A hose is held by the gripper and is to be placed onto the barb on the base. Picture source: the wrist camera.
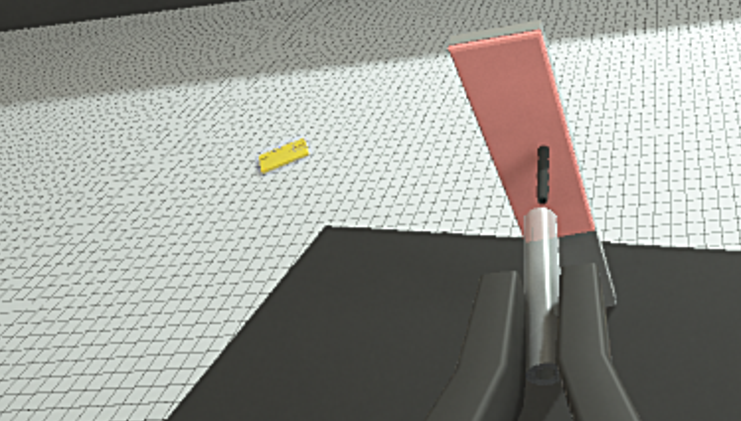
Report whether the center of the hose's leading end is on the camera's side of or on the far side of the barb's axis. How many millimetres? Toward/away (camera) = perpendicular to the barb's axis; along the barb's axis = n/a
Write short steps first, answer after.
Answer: Leading end at [540, 218], barb at [542, 200]
Gap along the axis ≈ 15.8 mm
Pushed straight on, it lands at [541, 185]
Its miss has a component of 15.4 px towards the camera
Scale that way ≈ 2.32 px/mm
Offset = 15.4 / 2.32 = 6.6 mm
Answer: Camera's side, 6.6 mm
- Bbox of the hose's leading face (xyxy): [524, 207, 556, 229]
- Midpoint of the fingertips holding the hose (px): [545, 293]
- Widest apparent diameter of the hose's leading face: 32 px
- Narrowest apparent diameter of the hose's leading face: 23 px
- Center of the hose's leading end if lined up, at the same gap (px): [541, 234]
